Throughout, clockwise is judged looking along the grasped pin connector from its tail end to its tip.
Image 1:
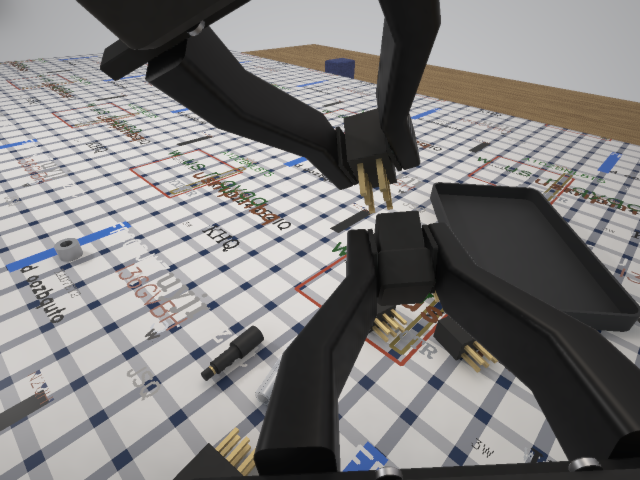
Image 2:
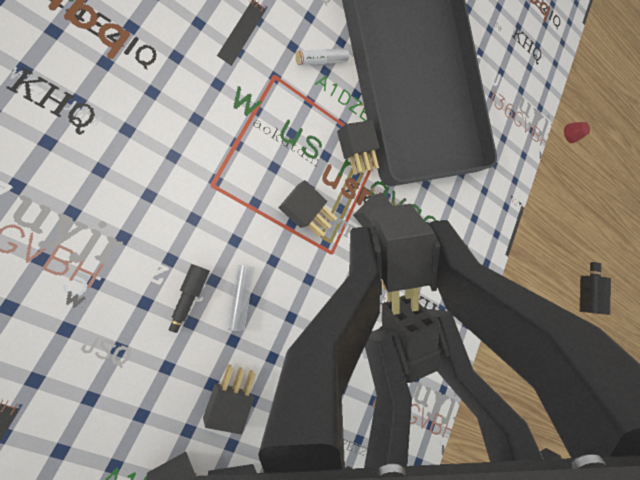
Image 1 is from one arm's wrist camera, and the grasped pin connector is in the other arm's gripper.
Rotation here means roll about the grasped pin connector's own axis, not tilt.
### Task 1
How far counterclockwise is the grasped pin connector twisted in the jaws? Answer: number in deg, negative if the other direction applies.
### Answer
8
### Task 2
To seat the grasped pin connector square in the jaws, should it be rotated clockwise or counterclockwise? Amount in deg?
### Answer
8° clockwise
